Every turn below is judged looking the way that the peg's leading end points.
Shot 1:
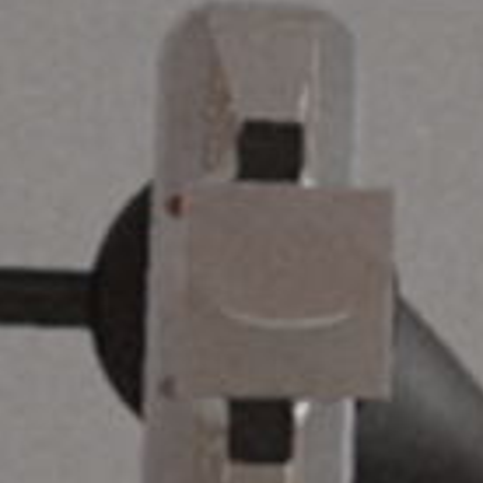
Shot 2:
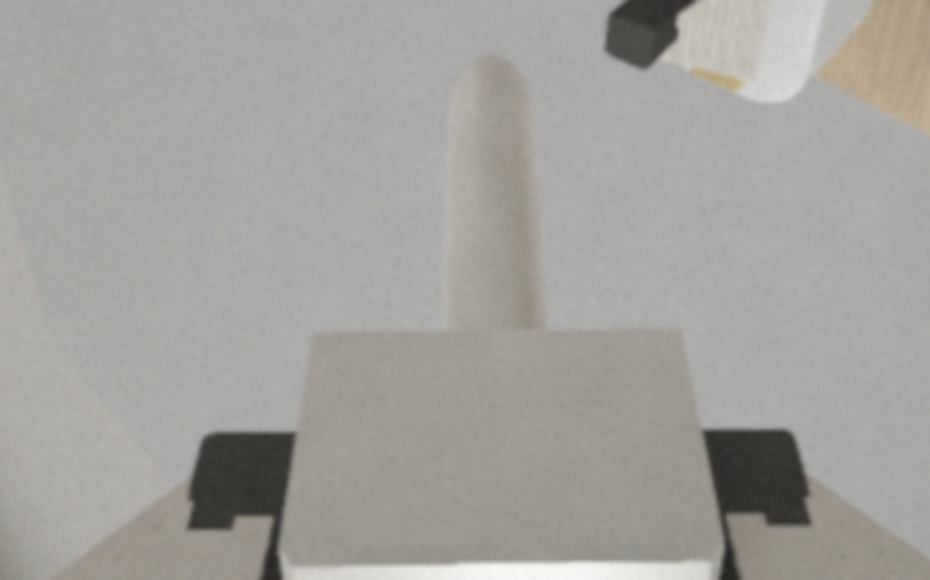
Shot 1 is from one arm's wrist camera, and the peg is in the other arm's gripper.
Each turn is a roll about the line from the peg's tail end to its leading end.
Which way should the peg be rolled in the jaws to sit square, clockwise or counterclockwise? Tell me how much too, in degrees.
0°

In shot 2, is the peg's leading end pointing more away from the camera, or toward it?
away
